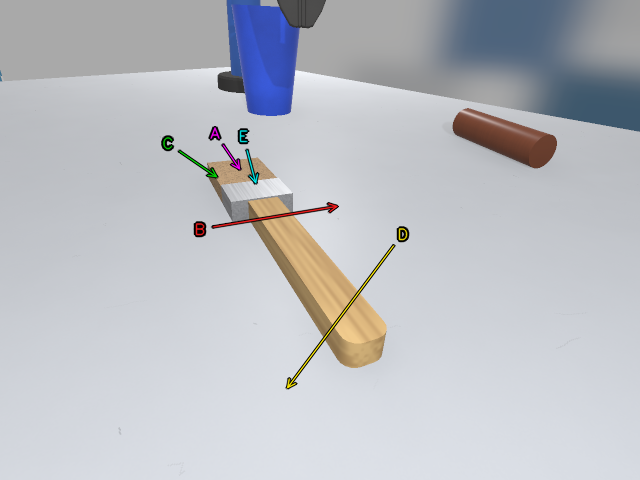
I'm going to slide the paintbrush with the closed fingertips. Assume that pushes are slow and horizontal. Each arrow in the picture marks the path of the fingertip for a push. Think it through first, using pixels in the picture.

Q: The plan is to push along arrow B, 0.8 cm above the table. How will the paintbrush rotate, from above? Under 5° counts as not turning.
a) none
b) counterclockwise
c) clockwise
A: Center of mass: (267, 214)
Path: (213, 226) to (336, 206)
Looking along the push, its line passes 0.8 cm right of the center of mass.
Pushing on the right turns it counterclockwise.
Answer: b
